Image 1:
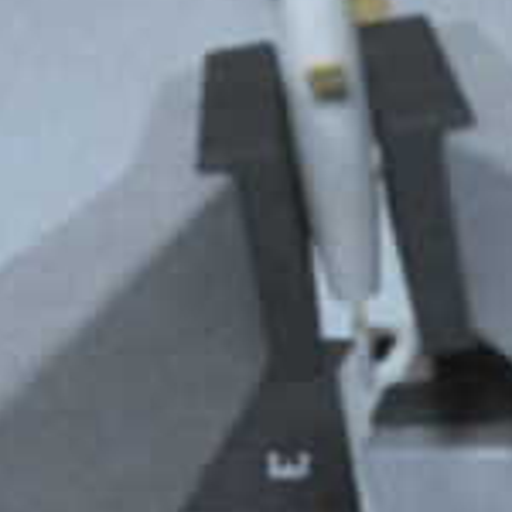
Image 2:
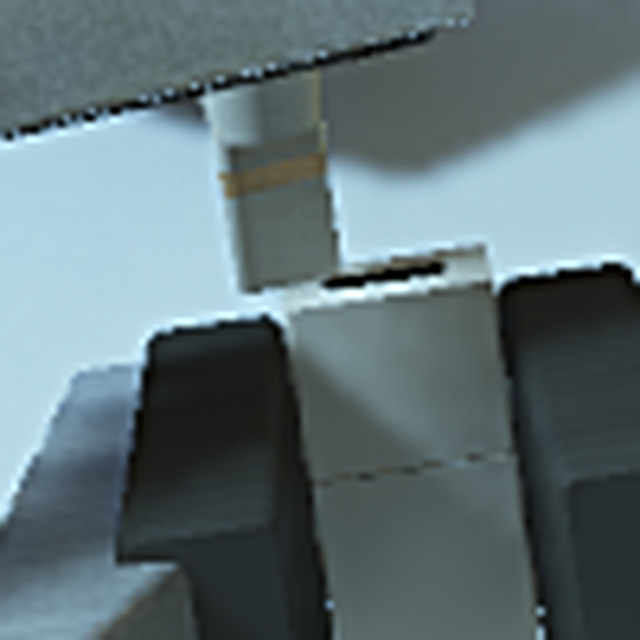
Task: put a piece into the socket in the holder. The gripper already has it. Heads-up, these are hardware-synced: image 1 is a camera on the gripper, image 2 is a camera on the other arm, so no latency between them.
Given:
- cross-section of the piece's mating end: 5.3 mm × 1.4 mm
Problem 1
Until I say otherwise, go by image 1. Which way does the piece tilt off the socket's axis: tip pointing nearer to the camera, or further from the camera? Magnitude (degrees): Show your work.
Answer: Tip at (365, 367)
30 mm back along its center line: (320, 47)
If it were straight, that would be at (309, 49)
The difference has a component of 0.5 px nearer to the camera
At about 3.01 px/mm, that's 0.5 / 3.01 = 0.2 mm
Its rear end leans asin(0.2 / 30) = 0° that way
Answer: 0°
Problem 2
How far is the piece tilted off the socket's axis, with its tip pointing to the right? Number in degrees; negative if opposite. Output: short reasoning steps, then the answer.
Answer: Tip at (365, 367)
30 mm back along its center line: (320, 47)
If it were straight, that would be at (309, 49)
The difference has a component of 11.1 px to the right
At about 11.86 px/mm, that's 11.1 / 11.86 = 0.9 mm
Its rear end leans asin(0.9 / 30) = 2° that way, so its tip points to the left
Answer: -2
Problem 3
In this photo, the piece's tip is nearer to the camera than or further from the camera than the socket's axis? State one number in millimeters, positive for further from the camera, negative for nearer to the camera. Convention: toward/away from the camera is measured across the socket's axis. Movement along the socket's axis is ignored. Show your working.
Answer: Image 1: tip at (365, 367), socket at (382, 349)
Image 2: tip at (290, 281), socket at (384, 276)
Let g be the gap along the axis, d the offset away from image 1's camera, and s the offset to the right in image 1
s ≈ -1.8 mm
In image 1 it looks -1.4 mm out along the axis: 0.9 g + 0.43 d = -1.4
In image 2 it looks -4.4 mm across the axis (right is positive): 0.94 d + 0.33 s = -4.4
Solving: g = 0.4 mm, d = -4.0 mm
Answer: -4.0
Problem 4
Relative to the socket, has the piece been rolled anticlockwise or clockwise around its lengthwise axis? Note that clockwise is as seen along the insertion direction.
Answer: anticlockwise
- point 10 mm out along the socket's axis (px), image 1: (365, 249)
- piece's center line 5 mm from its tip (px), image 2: (274, 180)
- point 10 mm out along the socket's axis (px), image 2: (354, 70)
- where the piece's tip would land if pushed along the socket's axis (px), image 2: (291, 288)
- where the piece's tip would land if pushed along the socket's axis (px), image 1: (366, 371)
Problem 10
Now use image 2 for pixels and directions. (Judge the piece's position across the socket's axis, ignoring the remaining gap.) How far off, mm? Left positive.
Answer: 4.4 mm
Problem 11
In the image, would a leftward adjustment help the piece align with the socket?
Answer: No
